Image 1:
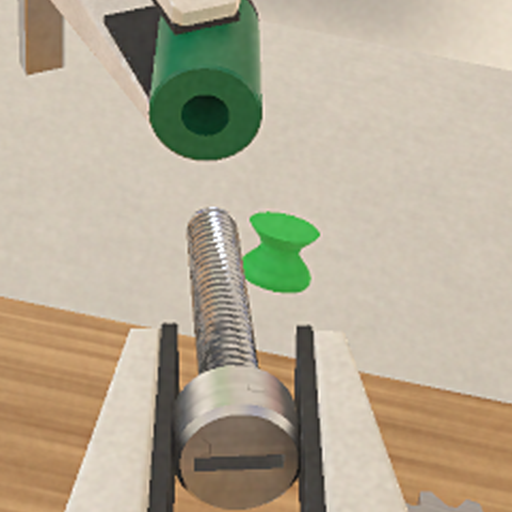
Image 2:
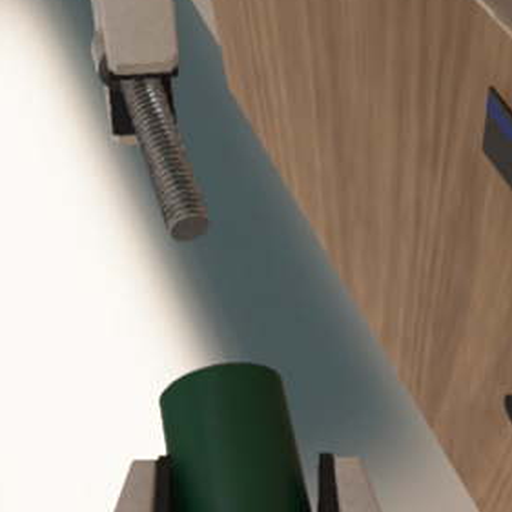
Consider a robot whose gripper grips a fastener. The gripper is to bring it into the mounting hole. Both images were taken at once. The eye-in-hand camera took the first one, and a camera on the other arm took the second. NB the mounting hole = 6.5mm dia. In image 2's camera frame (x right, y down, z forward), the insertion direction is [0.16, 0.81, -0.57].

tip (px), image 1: (211, 227)
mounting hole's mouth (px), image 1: (205, 115)
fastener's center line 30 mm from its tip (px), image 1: (231, 397)
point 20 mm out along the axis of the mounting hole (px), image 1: (201, 205)
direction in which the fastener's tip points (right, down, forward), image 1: [-0.03, -0.34, 0.94]
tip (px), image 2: (189, 228)
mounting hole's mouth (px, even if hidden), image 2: (220, 389)
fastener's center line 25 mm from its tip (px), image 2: (146, 100)
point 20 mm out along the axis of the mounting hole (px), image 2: (194, 250)
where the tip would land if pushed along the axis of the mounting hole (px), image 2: (220, 394)
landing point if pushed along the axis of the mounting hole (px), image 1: (215, 115)

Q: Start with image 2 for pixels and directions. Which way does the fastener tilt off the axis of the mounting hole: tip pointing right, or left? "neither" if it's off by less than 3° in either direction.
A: right

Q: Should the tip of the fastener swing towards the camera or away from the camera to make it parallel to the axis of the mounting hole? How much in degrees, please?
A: away, 4°

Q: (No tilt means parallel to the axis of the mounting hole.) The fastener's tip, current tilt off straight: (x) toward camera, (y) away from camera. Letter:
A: x

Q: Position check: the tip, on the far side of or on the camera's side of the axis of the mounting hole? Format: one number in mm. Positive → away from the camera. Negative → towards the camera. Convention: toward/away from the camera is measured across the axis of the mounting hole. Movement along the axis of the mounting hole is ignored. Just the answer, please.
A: 1.3

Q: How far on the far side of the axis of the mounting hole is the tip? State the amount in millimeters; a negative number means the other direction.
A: 1.3
